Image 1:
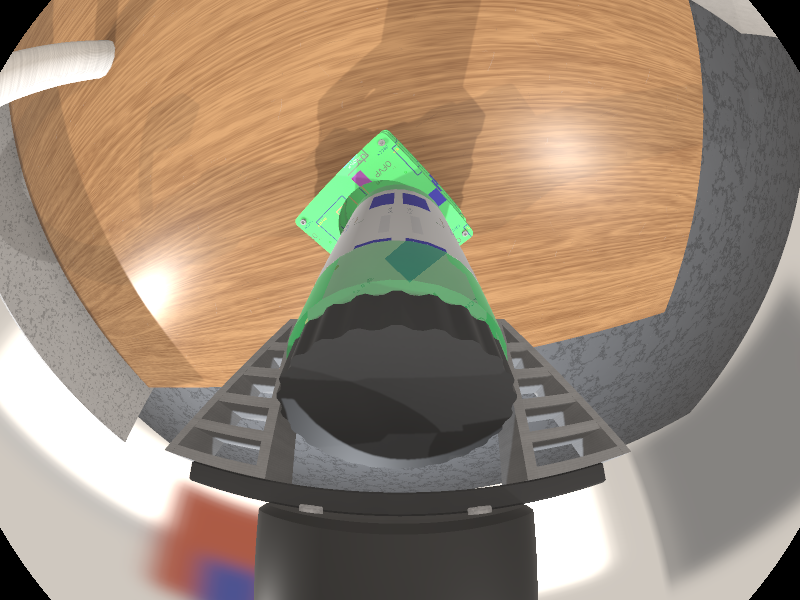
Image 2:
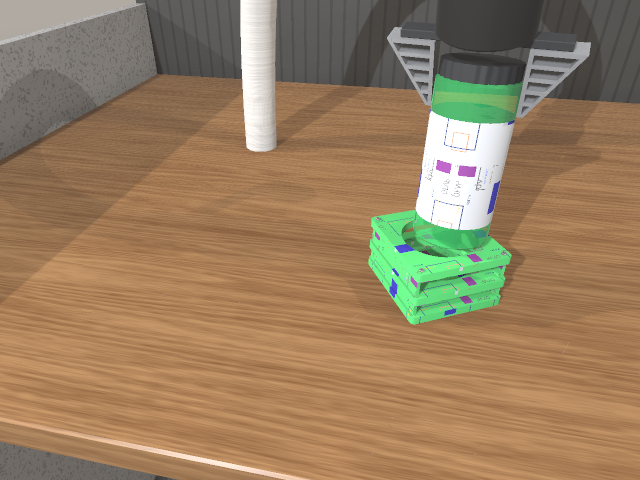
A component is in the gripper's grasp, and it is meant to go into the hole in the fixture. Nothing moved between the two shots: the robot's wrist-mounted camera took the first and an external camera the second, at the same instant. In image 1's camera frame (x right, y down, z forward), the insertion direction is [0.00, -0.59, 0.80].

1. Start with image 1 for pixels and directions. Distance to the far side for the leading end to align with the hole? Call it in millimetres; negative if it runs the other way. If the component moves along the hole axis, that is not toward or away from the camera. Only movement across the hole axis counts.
-0.1

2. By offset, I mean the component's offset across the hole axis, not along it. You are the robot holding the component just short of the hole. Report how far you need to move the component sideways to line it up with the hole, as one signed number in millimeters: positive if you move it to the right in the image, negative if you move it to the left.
-8.6 mm

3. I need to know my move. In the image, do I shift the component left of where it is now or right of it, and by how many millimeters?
Left of it, 8.6 mm

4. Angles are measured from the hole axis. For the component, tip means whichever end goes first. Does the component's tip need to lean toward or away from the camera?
It needs to lean toward the camera.

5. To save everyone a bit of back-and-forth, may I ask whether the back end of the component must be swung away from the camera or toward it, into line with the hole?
Away
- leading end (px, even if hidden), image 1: (397, 230)
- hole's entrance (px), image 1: (385, 225)
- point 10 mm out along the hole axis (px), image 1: (384, 231)
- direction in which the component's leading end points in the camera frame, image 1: [-0.01, -0.53, 0.85]
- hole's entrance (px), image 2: (438, 236)
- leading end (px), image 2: (449, 232)
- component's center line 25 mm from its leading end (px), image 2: (454, 206)
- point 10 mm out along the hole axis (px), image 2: (440, 226)
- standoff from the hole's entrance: 6.1 mm
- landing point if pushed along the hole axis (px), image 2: (448, 238)
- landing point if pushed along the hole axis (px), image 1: (397, 226)
